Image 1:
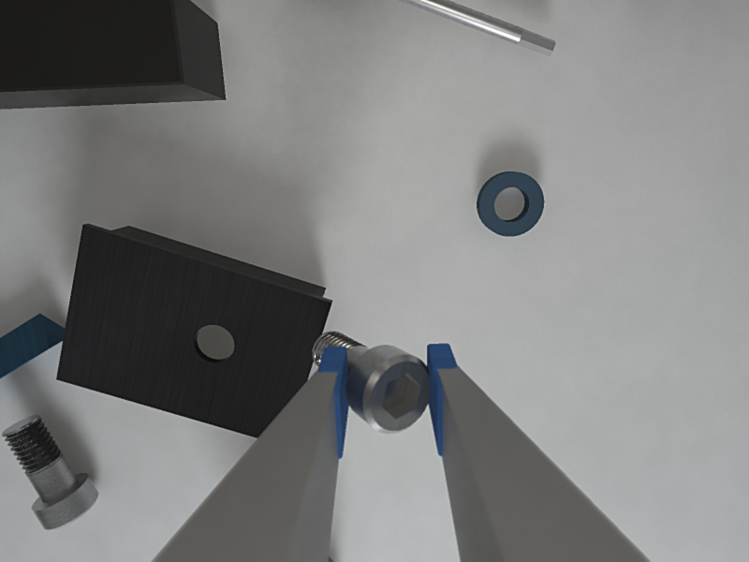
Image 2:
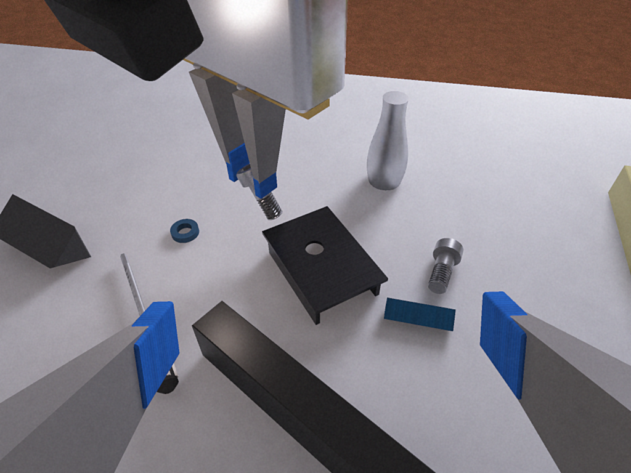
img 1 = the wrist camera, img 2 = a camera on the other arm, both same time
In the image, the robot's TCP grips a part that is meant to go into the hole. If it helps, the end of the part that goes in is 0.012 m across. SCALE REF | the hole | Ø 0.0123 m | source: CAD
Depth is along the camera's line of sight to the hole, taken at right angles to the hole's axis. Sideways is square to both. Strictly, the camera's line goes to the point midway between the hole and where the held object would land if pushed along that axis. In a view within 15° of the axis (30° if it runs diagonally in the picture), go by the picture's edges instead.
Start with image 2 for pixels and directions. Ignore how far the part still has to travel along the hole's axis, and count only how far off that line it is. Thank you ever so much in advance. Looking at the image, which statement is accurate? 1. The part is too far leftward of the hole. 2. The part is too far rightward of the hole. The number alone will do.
1

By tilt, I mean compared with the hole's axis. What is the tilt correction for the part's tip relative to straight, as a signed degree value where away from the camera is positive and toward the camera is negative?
+21°

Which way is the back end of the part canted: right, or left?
It's canted left.

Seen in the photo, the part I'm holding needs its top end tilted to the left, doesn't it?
No

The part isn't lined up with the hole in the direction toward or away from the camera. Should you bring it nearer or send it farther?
Nearer

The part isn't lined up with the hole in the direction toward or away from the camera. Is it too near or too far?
Too far

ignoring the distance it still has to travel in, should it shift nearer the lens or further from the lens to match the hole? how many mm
nearer the lens, 26 mm
